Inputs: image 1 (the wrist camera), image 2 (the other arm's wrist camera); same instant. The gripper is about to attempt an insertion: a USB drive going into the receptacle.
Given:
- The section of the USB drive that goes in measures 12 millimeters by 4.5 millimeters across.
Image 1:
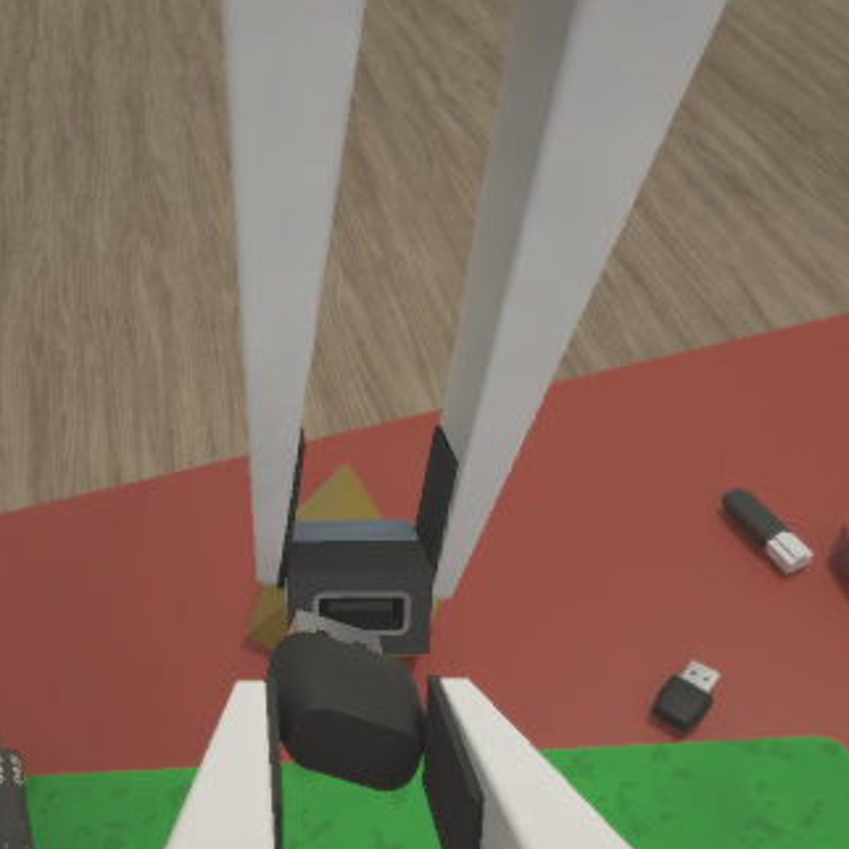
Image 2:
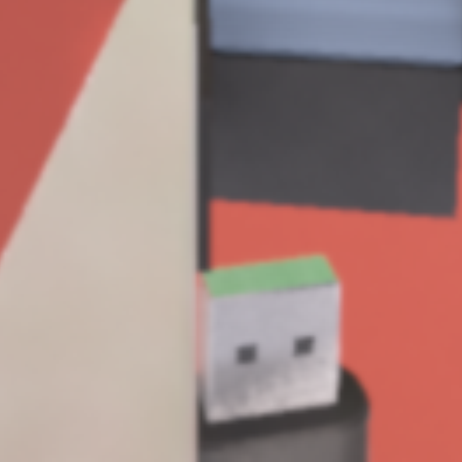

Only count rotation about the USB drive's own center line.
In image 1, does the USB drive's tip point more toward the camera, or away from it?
away
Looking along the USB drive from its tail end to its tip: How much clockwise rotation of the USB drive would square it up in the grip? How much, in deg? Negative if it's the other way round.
-20
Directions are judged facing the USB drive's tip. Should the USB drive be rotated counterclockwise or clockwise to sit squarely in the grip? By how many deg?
clockwise, 20°
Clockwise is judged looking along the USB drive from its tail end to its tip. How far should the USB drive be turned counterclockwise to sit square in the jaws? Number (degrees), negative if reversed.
20
